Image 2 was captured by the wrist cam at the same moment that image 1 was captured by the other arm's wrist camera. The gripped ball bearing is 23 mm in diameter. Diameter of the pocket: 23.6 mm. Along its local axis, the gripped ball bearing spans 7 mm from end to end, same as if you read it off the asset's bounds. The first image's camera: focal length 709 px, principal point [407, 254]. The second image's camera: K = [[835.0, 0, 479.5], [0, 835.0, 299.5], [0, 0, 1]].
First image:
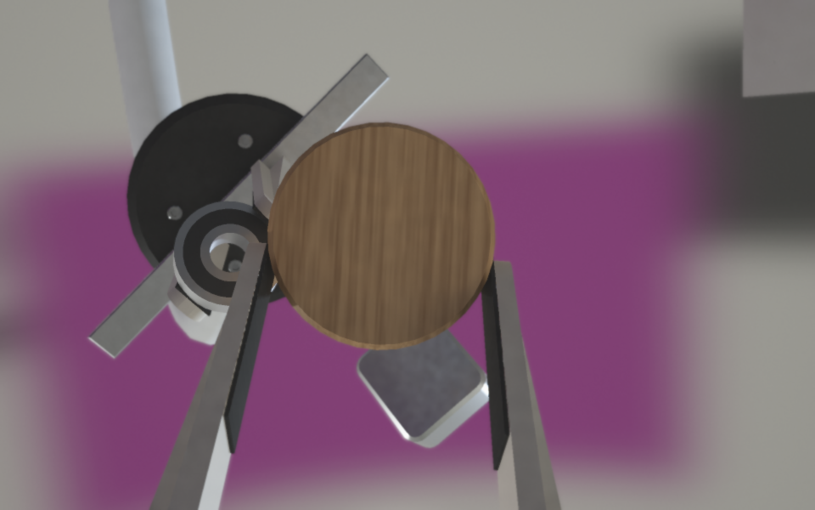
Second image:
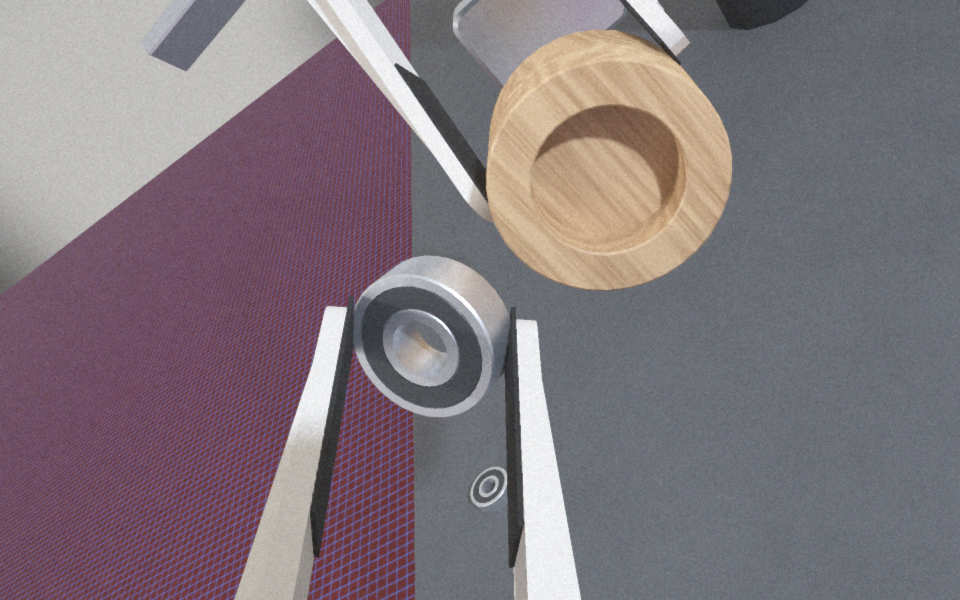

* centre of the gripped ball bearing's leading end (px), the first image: [231, 252]
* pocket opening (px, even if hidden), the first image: [379, 240]
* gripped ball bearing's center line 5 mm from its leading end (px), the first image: [229, 258]
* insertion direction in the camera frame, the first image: [0.06, -0.02, -1.00]
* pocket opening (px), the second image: [608, 183]
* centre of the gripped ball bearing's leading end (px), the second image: [442, 327]
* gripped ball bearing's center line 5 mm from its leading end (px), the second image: [427, 341]
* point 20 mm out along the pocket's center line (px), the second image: [623, 235]
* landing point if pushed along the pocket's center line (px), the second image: [448, 289]
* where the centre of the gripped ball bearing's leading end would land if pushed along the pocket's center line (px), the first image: [219, 251]
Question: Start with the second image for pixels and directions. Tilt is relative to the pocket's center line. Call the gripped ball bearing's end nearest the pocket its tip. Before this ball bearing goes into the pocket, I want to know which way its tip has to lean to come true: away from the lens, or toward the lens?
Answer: Toward the lens
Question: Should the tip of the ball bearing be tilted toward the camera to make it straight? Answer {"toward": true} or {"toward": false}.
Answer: {"toward": true}
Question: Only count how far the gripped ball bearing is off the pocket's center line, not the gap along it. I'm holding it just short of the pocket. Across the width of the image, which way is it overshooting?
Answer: To the left.
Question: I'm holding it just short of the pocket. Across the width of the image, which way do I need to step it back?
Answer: To the right.
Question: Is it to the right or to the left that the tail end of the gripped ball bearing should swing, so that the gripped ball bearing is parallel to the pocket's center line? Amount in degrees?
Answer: right, 22 deg
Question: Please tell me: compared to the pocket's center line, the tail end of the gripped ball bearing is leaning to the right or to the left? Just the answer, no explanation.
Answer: left
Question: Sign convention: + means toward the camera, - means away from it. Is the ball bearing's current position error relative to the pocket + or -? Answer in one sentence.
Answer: The error is -.
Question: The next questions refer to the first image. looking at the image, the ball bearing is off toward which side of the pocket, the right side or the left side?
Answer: the left side
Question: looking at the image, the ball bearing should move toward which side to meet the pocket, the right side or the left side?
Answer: the right side
